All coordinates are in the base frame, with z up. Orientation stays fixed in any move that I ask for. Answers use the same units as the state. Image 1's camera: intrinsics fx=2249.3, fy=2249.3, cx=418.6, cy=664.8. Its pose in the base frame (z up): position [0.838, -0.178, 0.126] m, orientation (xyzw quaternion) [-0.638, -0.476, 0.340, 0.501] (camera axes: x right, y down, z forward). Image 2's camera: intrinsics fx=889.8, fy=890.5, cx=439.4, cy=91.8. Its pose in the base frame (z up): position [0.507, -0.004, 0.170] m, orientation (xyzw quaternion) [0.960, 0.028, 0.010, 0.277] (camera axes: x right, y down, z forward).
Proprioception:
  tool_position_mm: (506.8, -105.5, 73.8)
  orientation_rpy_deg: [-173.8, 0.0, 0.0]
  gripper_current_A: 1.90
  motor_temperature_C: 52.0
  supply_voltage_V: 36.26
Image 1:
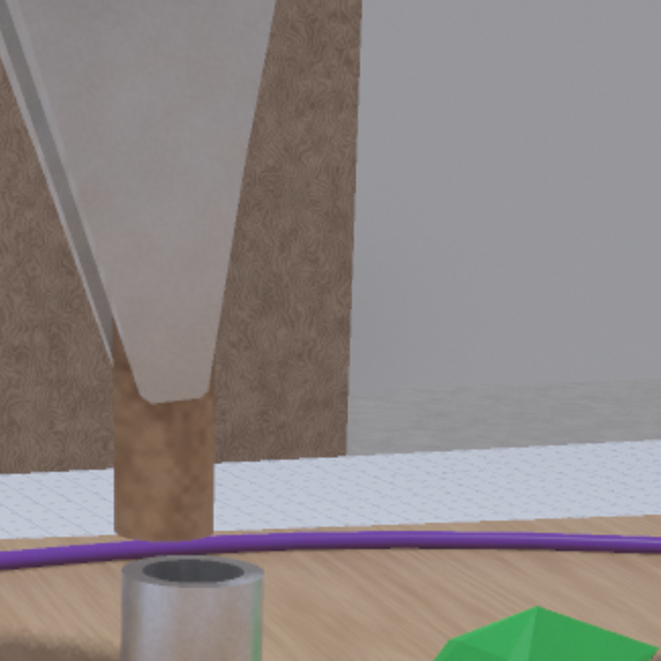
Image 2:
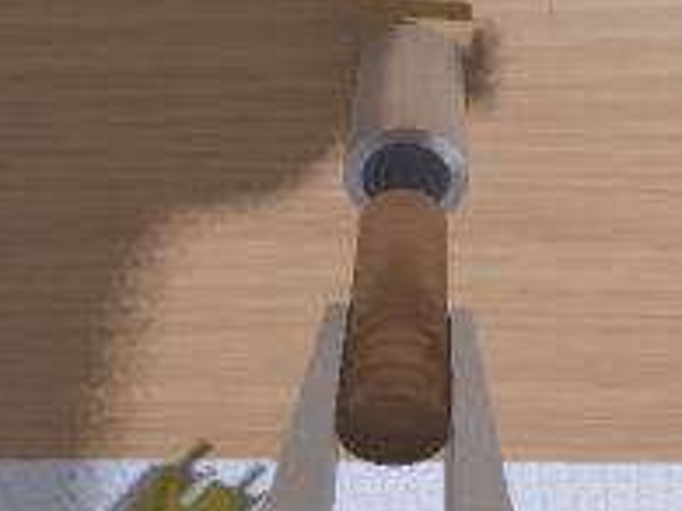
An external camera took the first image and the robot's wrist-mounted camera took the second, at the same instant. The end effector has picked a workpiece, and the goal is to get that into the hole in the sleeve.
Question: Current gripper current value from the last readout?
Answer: 1.90 A
